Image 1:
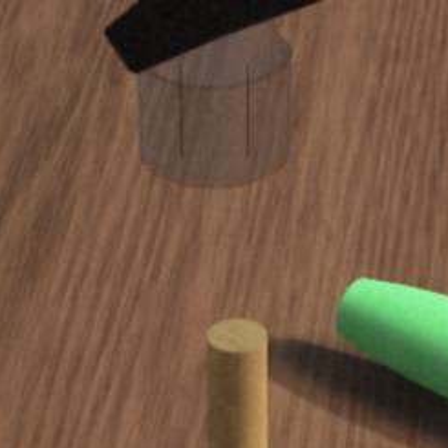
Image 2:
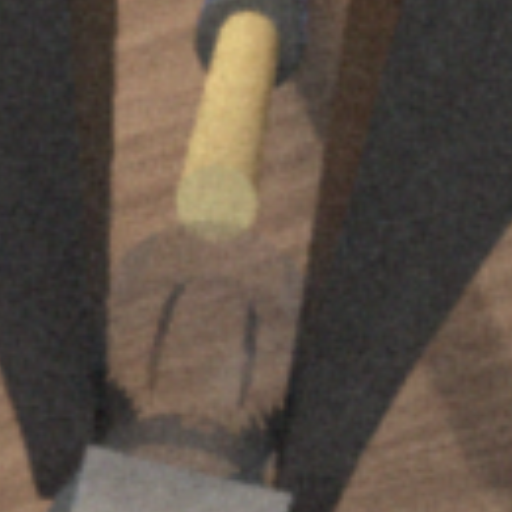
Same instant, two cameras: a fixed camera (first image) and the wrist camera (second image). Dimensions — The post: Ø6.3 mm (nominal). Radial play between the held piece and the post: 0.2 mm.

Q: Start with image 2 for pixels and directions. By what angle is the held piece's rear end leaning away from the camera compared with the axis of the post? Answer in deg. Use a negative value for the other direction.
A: 0

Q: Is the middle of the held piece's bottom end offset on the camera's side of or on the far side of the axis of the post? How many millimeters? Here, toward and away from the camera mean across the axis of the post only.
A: 1.8 mm to the far side

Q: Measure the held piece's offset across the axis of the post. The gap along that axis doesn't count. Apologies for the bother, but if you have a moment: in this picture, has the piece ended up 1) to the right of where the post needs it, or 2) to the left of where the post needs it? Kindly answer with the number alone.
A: 1
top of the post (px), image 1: (236, 335)
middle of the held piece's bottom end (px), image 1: (214, 152)
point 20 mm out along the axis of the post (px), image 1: (236, 166)
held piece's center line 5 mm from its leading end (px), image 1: (214, 107)
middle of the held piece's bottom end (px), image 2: (208, 324)
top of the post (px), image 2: (216, 203)
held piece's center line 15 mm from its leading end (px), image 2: (193, 410)
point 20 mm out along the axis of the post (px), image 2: (199, 289)
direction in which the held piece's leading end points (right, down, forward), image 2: [-0.01, -0.42, 0.91]
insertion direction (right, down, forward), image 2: [-0.01, -0.42, 0.91]
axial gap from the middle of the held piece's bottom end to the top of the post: 21.5 mm
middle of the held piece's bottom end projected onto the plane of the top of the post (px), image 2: (225, 227)
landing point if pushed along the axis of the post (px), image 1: (216, 334)

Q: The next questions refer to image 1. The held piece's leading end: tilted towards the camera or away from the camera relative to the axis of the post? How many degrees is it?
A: 0°

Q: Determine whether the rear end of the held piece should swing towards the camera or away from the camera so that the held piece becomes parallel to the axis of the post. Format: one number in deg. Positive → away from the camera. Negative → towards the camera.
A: 0
